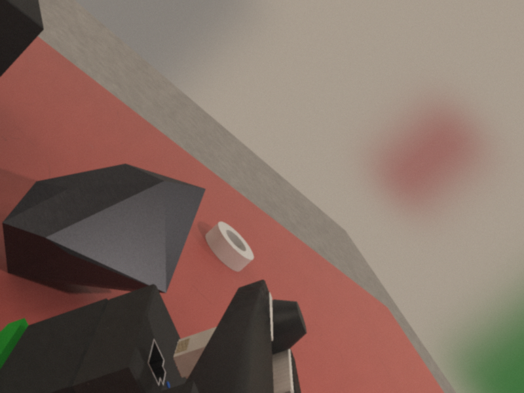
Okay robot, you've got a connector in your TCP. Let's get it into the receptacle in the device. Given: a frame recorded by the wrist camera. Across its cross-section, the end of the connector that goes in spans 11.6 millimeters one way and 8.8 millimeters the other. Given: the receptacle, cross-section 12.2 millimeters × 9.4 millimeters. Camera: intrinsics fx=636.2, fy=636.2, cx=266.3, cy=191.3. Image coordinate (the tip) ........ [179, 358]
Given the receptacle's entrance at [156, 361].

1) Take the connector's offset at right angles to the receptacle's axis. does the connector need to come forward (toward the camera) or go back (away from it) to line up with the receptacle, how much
back, 3 mm

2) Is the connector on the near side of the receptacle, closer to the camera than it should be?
Yes

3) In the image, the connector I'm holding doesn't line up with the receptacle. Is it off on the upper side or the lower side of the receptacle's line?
lower

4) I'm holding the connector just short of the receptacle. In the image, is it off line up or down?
down

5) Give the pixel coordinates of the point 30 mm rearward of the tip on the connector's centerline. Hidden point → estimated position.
[277, 325]

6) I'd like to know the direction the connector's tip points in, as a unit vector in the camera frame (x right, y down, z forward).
[-0.94, 0.33, 0.07]

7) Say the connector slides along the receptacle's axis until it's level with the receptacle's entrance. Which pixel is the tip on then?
[154, 366]
